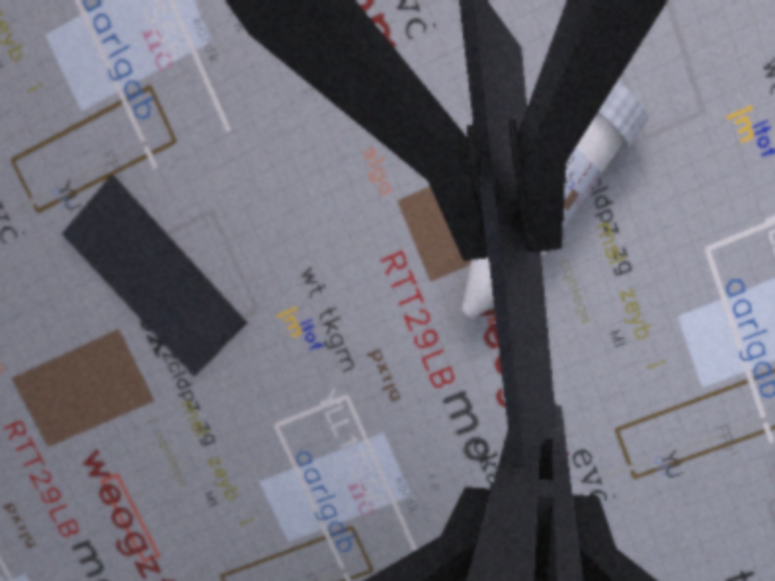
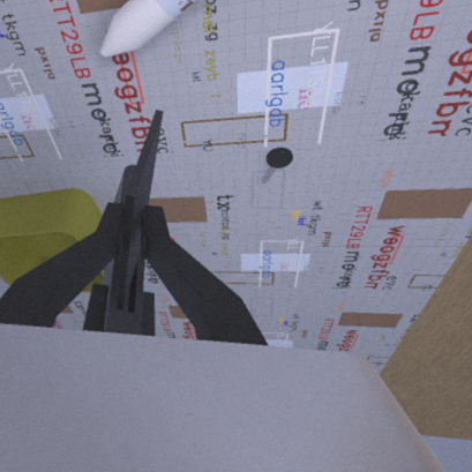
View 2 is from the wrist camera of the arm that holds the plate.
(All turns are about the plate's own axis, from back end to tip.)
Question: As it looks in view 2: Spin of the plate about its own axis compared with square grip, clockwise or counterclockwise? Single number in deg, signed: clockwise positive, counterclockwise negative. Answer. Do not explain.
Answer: 11.0
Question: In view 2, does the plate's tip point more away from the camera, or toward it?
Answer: away
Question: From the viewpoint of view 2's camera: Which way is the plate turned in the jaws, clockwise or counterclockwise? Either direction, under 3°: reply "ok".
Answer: clockwise
